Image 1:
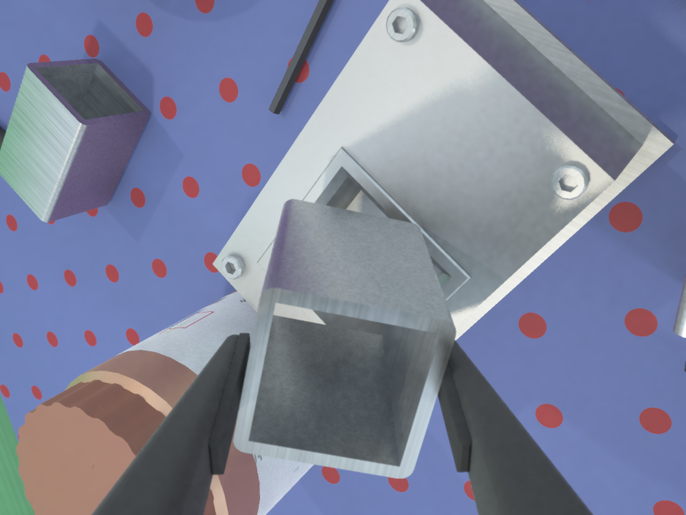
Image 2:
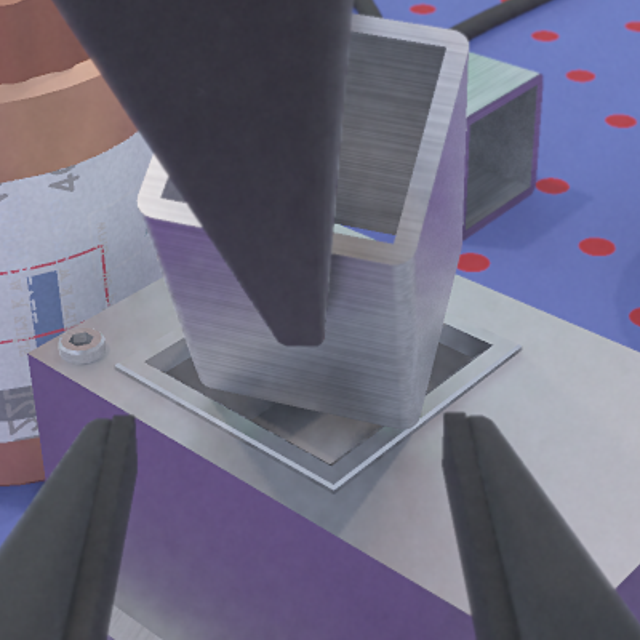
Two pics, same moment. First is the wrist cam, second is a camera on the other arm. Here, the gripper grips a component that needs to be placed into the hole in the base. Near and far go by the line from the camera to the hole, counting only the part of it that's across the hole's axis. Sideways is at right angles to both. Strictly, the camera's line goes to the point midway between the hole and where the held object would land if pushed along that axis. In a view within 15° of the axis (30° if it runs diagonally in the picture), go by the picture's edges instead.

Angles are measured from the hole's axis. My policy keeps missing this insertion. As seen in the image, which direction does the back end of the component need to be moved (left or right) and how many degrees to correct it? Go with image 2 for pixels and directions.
Right, 3.4 degrees

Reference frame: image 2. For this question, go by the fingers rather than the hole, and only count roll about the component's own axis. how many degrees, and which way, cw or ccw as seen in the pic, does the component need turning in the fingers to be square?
12.5° ccw

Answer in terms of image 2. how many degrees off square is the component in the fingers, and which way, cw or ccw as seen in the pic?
12.5° cw

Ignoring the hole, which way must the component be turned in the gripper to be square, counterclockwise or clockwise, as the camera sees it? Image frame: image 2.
It must be turned counterclockwise in the gripper.

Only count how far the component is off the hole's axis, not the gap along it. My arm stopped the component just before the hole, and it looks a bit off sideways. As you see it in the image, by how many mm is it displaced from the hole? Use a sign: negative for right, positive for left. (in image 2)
-2 mm

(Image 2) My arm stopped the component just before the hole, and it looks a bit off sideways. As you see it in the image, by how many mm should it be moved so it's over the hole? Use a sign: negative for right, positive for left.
+2 mm

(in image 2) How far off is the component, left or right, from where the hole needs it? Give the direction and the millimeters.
2 mm right

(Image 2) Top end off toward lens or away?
toward

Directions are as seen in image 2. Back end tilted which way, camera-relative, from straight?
Toward the camera.

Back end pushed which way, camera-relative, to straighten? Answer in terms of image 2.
Away from the camera.

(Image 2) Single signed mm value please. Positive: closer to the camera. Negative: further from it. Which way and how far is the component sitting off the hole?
2

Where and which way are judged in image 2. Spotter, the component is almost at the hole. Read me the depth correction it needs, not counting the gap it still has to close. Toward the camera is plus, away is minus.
-2 mm

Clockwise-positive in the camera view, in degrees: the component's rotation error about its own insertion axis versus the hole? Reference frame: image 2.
-25.3°

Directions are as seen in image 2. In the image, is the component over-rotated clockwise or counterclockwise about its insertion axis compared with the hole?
counterclockwise
